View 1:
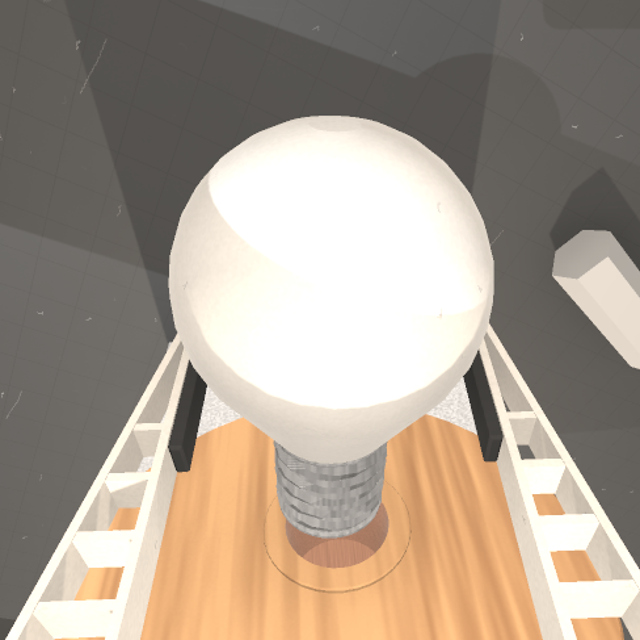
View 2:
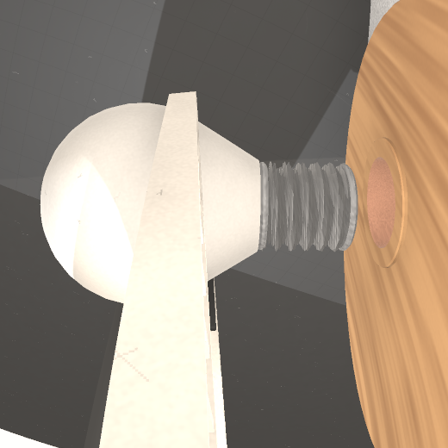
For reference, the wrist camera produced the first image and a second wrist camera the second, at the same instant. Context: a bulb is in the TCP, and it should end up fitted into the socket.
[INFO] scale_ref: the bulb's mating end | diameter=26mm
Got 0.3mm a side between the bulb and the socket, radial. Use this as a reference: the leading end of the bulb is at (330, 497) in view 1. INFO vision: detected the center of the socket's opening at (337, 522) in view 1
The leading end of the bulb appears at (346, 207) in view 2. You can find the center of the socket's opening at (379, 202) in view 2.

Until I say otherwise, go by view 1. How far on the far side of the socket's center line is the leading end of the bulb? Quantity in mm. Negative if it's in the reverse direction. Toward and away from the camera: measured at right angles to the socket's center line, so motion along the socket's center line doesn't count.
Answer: -0.1
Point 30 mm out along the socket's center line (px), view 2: (279, 205)
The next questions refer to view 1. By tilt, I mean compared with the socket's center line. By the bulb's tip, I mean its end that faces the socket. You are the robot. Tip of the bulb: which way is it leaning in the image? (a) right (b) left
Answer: b
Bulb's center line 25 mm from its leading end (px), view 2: (261, 205)
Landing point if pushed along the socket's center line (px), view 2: (378, 206)
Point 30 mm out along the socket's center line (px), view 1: (332, 439)
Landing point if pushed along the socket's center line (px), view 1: (331, 522)
